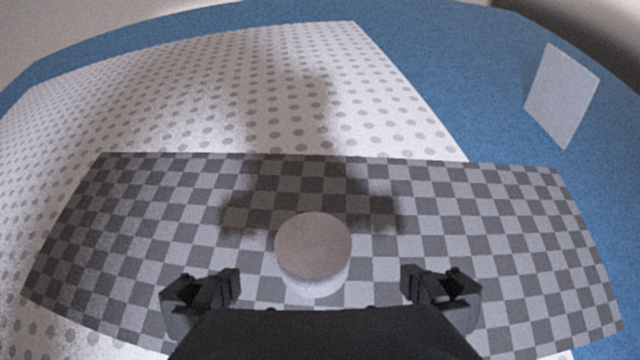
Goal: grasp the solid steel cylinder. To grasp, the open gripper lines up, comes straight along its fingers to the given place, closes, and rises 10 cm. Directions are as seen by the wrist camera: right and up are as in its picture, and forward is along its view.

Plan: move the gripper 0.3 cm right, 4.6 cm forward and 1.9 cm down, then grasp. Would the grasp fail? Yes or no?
Yes

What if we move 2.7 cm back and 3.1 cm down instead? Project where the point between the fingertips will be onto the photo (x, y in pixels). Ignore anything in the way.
(320, 357)

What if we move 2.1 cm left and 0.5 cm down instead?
(282, 288)

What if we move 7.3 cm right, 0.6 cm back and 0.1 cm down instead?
(452, 279)

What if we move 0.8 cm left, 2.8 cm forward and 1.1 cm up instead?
(307, 250)

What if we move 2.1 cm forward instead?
(320, 269)

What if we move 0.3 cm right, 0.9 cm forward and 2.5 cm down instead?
(325, 315)

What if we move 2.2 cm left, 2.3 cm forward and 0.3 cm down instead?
(284, 273)
